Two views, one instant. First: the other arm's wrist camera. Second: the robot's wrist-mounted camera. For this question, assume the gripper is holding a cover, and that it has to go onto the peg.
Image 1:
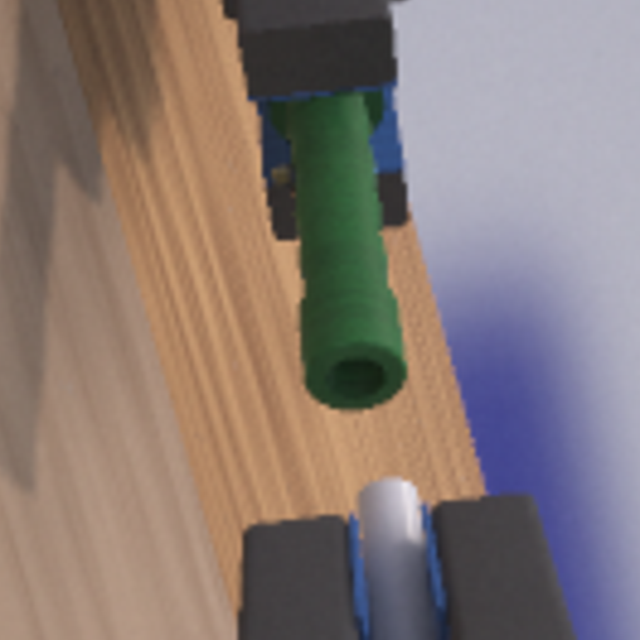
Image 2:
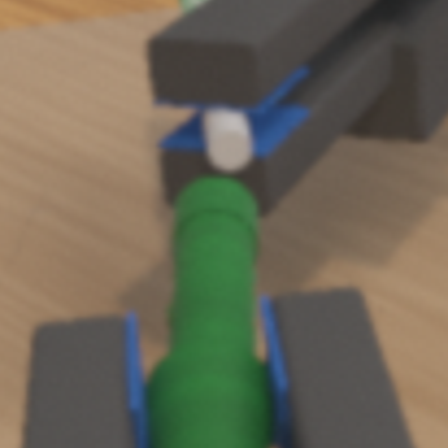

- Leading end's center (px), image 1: (355, 378)
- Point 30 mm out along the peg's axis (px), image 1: (358, 258)
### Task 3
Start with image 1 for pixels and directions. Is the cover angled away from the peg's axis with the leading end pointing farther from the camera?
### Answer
No
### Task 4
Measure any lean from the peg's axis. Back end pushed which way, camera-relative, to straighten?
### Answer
Toward the camera.
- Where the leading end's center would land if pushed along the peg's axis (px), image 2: (207, 163)
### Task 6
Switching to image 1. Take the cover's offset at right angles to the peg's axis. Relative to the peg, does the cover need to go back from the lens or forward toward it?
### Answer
Forward toward the lens, 3 mm.
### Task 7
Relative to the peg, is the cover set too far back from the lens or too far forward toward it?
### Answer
Too far back from the lens, 3 mm.
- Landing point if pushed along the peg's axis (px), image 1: (371, 517)
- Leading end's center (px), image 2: (215, 214)
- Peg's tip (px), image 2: (230, 149)
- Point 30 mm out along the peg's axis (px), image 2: (249, 245)
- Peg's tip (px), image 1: (386, 496)
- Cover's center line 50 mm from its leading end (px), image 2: (210, 437)
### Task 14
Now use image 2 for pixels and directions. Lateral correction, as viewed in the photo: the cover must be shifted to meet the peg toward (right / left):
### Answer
Right
